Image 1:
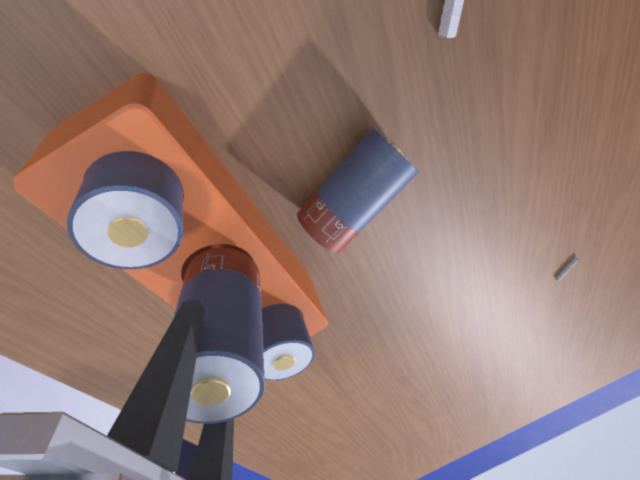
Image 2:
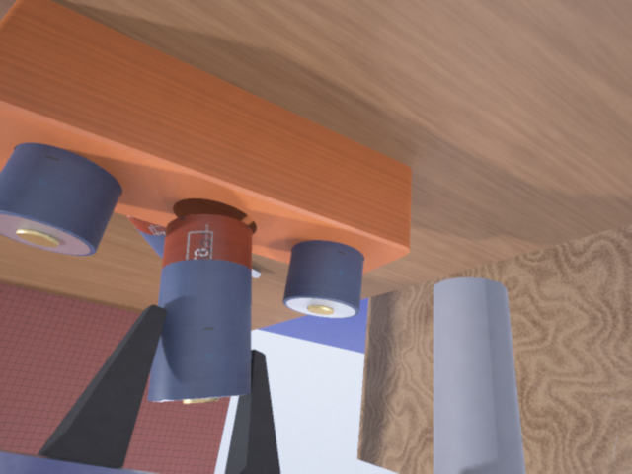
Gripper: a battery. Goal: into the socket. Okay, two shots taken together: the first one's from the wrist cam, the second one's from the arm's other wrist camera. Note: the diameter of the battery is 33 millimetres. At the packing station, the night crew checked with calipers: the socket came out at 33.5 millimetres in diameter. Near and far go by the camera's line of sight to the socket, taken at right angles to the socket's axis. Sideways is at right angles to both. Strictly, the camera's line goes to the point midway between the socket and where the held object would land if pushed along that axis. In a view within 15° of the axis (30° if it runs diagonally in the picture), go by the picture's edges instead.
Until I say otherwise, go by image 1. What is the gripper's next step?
Swing the battery's back end 7° right and 9° away from the camera, pivoting on its leading end. Move the battery 1.6 mm left. Then guide it straight in.
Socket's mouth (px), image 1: (219, 272)
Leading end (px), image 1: (223, 278)
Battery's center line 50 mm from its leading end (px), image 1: (214, 363)
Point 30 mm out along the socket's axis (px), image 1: (225, 321)
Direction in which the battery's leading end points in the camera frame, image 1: [-0.17, -0.48, 0.86]
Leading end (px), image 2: (210, 231)
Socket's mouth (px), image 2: (215, 220)
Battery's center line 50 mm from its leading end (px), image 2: (203, 363)
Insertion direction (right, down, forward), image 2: [0.13, -0.90, 0.42]
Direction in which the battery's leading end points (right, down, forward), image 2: [-0.06, -0.93, 0.37]
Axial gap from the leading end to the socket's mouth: 4.6 mm
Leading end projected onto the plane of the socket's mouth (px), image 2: (213, 221)
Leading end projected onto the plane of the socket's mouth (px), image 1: (222, 271)
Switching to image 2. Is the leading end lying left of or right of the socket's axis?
Left
